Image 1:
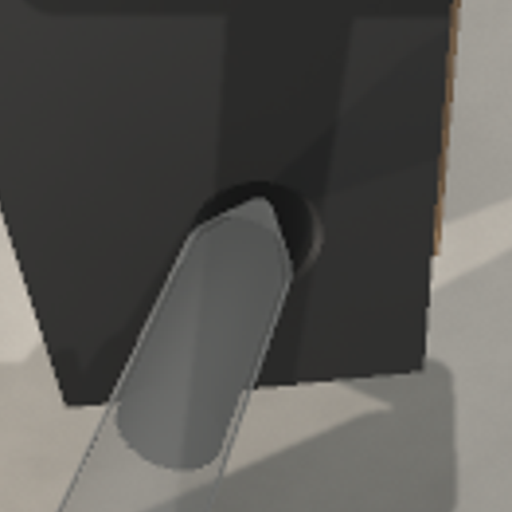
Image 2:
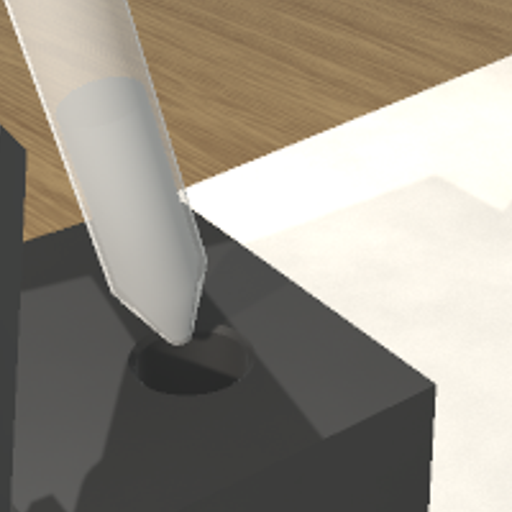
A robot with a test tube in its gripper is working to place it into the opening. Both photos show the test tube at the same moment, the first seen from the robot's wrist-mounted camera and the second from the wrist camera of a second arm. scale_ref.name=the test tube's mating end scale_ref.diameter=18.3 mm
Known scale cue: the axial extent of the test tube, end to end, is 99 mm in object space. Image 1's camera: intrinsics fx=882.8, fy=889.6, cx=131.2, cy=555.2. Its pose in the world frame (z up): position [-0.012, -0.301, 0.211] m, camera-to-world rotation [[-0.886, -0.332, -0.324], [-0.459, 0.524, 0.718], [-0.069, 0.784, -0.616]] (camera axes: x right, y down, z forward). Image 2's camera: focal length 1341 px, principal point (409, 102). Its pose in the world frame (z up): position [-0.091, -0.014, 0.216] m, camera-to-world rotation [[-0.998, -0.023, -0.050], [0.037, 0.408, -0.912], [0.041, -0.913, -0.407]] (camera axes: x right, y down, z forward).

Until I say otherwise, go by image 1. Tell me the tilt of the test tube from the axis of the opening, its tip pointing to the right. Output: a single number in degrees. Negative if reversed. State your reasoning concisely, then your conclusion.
Tip at (259, 210)
50 mm back along its center line: (177, 408)
If it were straight, that would be at (267, 408)
The difference has a component of 89.9 px to the left
At about 7.15 px/mm, that's 89.9 / 7.15 = 12.6 mm
Its rear end leans asin(12.6 / 50) = 15° that way, so its tip points to the right
=> 15
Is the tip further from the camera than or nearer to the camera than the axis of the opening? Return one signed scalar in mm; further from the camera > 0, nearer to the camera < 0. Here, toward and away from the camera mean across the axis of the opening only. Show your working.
Image 1: tip at (259, 210), opening at (255, 241)
Image 2: tip at (180, 336), opening at (192, 357)
Let g be the gap along the axis, d the offset away from image 1's camera, and s the offset to the right in image 1
s ≈ 0.9 mm
In image 1 it looks -4.9 mm out along the axis: 0.54 g + 0.84 d = -4.9
In image 2 it looks 4.0 mm out along the axis: 0.82 g - 0.5 d + 0.27 s = 4.0
Solving: g = 0.7 mm, d = -6.3 mm
=> -6.3
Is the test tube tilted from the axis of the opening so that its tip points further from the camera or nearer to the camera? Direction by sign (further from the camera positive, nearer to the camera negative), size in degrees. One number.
-1
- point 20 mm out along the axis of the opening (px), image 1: (257, 310)
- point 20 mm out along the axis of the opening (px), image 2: (189, 265)
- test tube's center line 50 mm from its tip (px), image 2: (108, 124)
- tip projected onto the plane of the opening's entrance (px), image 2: (180, 339)
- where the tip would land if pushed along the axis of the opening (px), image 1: (259, 208)
